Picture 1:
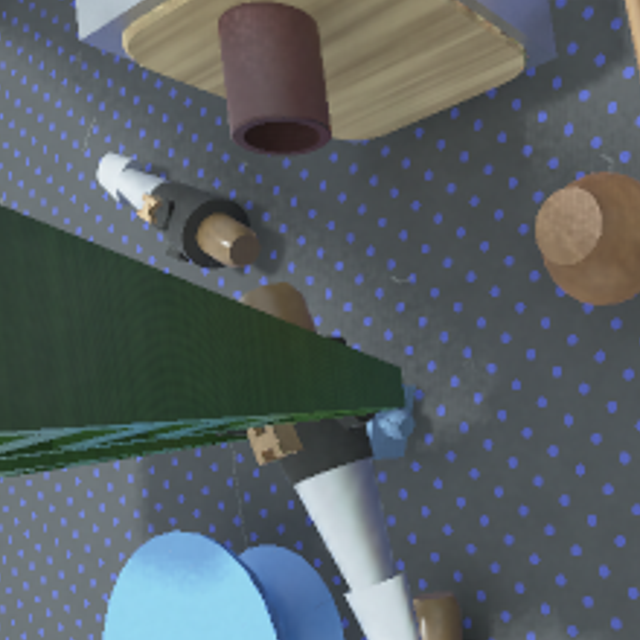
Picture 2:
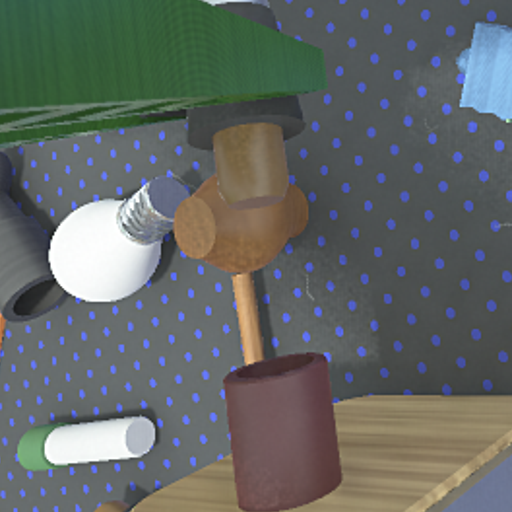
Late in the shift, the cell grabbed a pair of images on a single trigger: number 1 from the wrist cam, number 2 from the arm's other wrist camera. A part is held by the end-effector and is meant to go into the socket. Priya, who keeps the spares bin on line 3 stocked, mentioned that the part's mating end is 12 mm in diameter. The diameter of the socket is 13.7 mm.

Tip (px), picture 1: (266, 292)
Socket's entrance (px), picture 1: (282, 137)
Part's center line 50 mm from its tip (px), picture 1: (361, 548)
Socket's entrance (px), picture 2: (275, 366)
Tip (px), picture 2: (256, 202)
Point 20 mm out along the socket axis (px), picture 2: (262, 254)
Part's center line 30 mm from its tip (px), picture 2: (235, 44)
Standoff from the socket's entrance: 29.4 mm
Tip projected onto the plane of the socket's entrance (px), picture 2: (277, 373)
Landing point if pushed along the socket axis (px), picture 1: (248, 139)

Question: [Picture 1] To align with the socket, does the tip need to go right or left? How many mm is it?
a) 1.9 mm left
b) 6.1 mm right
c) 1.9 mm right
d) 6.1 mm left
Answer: b

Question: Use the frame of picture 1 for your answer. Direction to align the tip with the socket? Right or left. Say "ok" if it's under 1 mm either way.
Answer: Right

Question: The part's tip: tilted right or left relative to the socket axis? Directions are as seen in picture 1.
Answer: Left
